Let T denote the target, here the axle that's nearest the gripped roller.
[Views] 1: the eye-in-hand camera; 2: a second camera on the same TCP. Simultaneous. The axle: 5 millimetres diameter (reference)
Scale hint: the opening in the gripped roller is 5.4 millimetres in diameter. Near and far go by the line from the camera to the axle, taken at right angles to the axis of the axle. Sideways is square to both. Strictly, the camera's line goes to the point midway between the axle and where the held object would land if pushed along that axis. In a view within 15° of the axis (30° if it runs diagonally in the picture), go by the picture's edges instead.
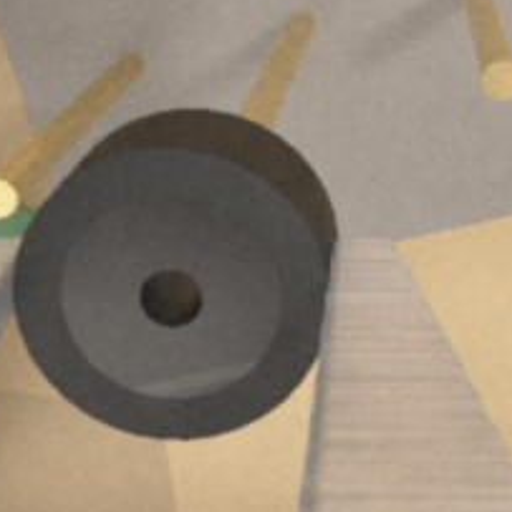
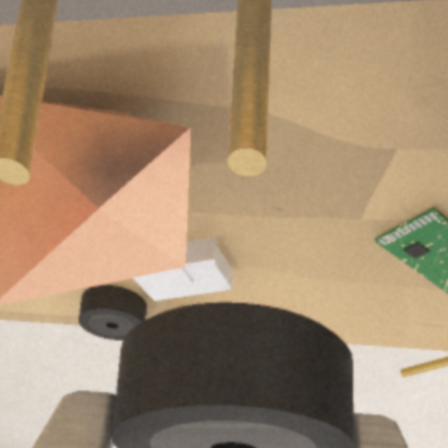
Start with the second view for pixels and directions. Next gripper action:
It's lined up and straight, so guide it straight on.
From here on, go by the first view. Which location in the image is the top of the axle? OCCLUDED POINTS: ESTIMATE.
(246, 140)
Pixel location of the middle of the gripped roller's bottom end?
(199, 240)
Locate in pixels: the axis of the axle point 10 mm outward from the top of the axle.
(232, 170)
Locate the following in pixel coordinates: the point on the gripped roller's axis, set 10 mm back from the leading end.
(174, 291)
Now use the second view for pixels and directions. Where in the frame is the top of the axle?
(247, 162)
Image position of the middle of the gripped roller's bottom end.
(238, 357)
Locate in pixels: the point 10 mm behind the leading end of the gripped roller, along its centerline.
(234, 438)
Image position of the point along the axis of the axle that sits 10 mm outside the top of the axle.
(244, 228)
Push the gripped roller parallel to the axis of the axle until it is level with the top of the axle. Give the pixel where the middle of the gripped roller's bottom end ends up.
(247, 162)
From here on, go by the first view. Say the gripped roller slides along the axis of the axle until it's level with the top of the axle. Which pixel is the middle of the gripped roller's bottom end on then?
(246, 140)
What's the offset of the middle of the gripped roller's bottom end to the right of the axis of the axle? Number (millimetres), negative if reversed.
0.0
